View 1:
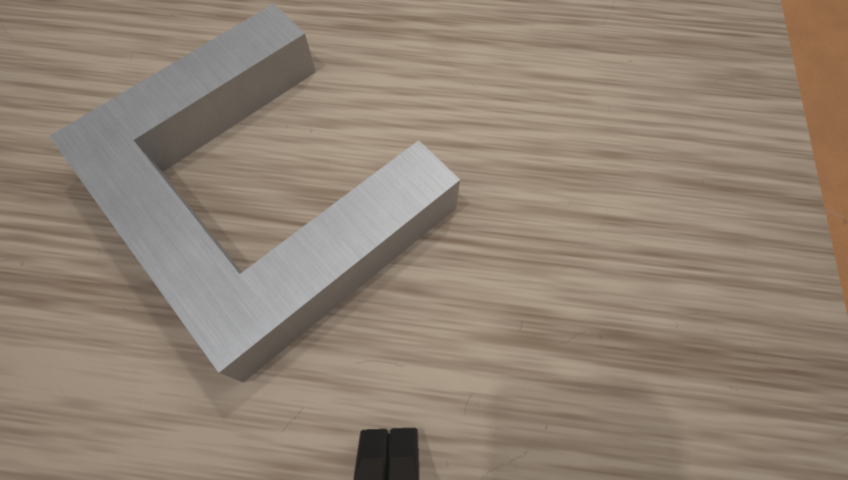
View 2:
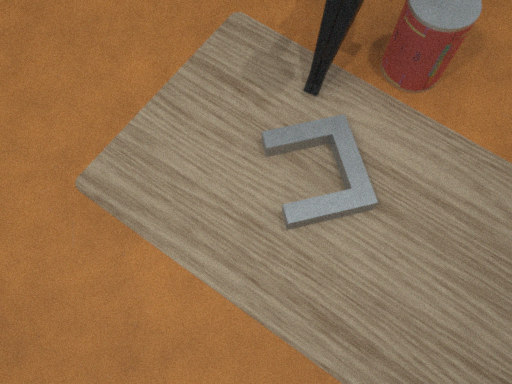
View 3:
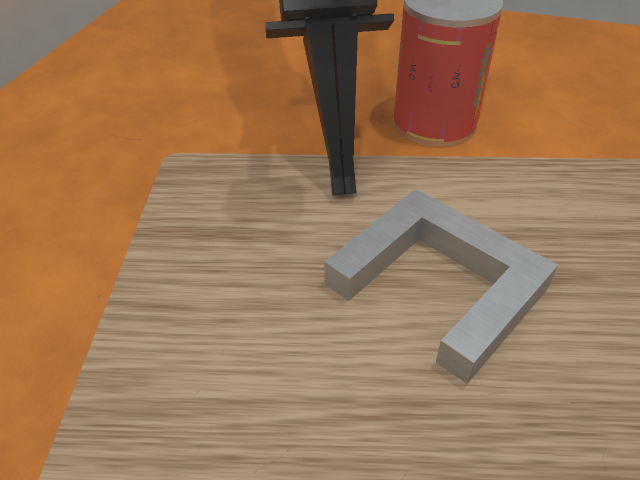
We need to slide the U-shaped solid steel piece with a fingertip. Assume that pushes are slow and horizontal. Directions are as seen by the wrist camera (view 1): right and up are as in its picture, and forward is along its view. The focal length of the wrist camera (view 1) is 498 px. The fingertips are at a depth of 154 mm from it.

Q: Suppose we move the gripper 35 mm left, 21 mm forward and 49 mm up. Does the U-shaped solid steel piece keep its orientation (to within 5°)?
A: Yes

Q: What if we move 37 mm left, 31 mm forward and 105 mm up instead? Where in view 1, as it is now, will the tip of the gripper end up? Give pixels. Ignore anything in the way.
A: (295, 126)
